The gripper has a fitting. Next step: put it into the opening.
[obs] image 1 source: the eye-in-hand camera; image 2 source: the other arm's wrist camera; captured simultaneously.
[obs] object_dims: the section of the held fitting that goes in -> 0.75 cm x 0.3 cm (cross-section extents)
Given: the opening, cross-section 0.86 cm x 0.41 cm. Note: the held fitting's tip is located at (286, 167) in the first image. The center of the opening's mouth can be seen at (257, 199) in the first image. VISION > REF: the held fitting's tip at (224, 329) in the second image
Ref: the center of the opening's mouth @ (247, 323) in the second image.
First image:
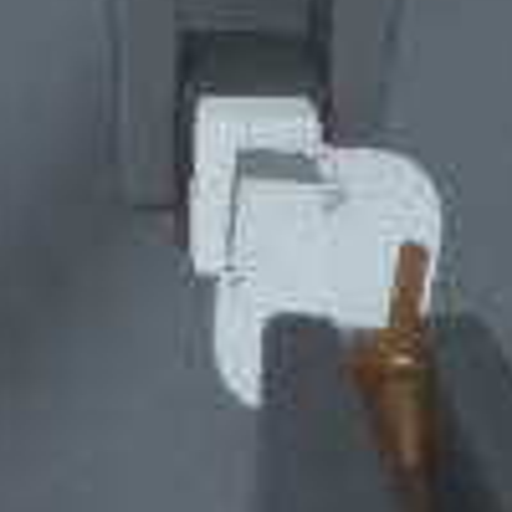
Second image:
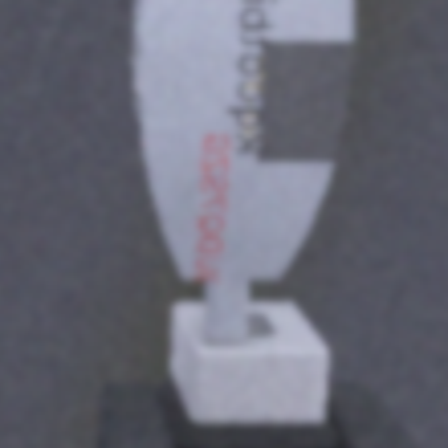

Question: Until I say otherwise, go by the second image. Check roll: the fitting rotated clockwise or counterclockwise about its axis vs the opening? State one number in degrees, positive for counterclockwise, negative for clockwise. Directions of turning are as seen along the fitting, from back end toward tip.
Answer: -4.1

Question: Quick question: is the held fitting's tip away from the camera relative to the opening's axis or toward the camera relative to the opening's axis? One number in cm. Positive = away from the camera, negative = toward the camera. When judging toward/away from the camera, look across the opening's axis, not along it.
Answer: -0.38

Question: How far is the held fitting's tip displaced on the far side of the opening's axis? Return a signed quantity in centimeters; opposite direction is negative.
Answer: -0.38
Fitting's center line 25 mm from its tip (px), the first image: (325, 282)
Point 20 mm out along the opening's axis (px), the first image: (281, 292)
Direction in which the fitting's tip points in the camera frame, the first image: [-0.03, -0.43, 0.90]
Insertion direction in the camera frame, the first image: [-0.02, -0.43, 0.90]
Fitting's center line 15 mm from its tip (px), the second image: (231, 149)
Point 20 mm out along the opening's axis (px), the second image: (260, 87)
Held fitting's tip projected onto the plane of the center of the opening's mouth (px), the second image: (224, 334)
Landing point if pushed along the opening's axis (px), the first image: (286, 165)

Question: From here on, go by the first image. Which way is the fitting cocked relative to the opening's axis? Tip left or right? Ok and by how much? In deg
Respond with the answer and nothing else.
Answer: 0.6° left
